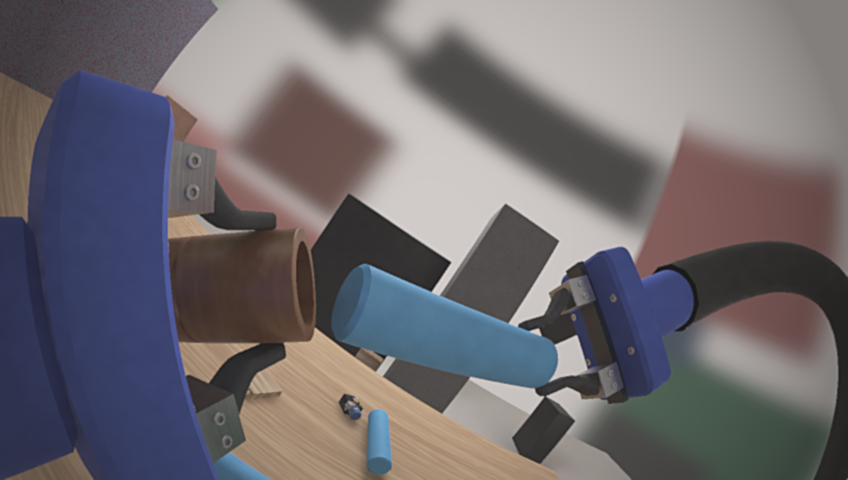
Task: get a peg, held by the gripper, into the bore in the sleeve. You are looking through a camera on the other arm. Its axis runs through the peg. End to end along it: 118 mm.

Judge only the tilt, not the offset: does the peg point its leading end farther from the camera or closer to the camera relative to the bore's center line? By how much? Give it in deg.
Closer, 23°
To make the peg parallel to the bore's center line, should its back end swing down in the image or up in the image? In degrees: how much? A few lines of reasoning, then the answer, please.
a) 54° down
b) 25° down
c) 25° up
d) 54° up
Leading end at [346, 299]
50 mm back along its center line: [448, 336]
If it were straight, that would be at [474, 287]
The difference has a component of 49.7 px down in the image
At about 2.35 px/mm, that's 49.7 / 2.35 = 21.1 mm
Its back end leans asin(21.1 / 50) = 25° that way, so its leading end points up in the image
So: c
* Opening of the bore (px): [305, 284]
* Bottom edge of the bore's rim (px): [309, 327]
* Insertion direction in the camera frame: [-0.98, 0.07, -0.19]
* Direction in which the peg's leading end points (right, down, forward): [-0.80, -0.41, -0.44]
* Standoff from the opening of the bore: 15.0 mm
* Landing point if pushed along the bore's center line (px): [307, 302]
